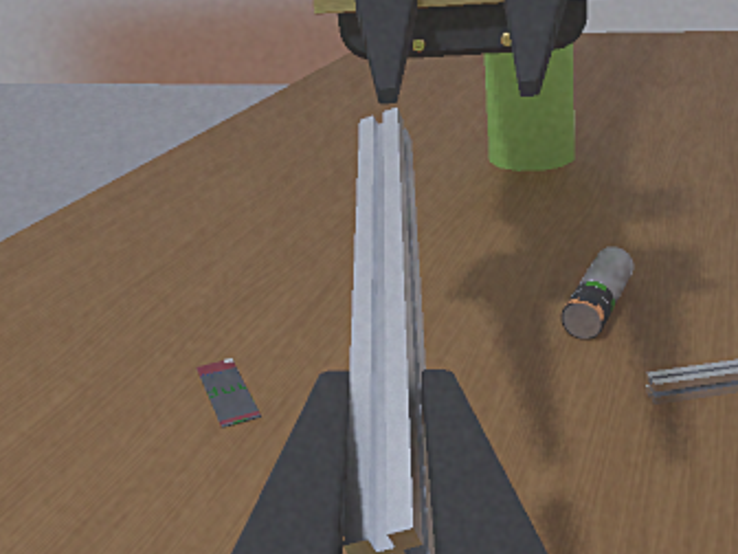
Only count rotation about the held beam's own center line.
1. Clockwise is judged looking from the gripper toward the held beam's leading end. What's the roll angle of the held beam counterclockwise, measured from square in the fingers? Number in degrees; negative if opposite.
21

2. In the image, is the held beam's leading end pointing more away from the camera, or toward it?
Away

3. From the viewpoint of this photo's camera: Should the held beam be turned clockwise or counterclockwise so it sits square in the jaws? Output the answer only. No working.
Clockwise

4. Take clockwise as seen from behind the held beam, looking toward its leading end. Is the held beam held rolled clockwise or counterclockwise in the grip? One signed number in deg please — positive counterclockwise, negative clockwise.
21
